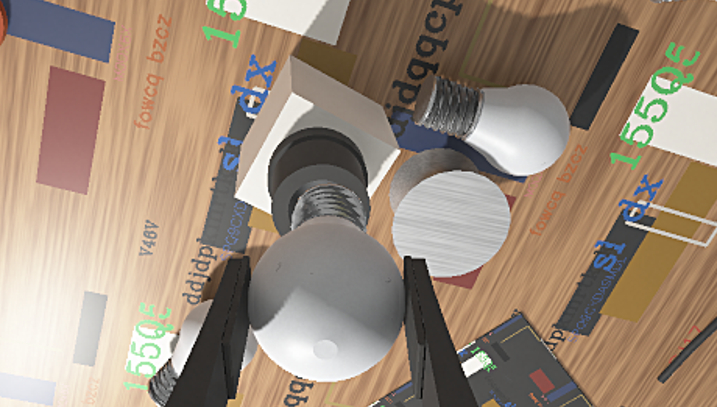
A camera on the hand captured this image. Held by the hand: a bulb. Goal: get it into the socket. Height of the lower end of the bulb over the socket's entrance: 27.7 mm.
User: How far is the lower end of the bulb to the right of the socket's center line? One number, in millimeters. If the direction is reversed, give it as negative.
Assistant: 2.8
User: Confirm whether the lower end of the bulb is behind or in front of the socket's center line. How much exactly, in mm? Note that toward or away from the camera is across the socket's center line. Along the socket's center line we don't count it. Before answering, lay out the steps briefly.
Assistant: Leading end at (329, 214), socket at (321, 210)
Gap along the axis ≈ 27.7 mm
Pushed straight in, it lands at (324, 182)
Its miss has a component of 27.2 px toward the viewer
Scale that way ≈ 2.3 px/mm
Offset = 27.2 / 2.3 = 11.8 mm
=> In front, 11.8 mm
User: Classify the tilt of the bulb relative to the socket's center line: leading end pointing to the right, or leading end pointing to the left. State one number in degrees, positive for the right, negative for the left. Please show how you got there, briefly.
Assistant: Leading end at (329, 214)
50 mm back along its center line: (327, 292)
If it were straight, that would be at (340, 292)
The difference has a component of 13.2 px to the left
At about 3.43 px/mm, that's 13.2 / 3.43 = 3.8 mm
Its rear end leans asin(3.8 / 50) = 4° that way, so its leading end points to the right
=> 4
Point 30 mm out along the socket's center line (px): (325, 247)
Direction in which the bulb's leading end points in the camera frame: [0.00, -0.50, 0.86]
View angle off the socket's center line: 27 deg
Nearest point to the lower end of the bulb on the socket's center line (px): (325, 244)
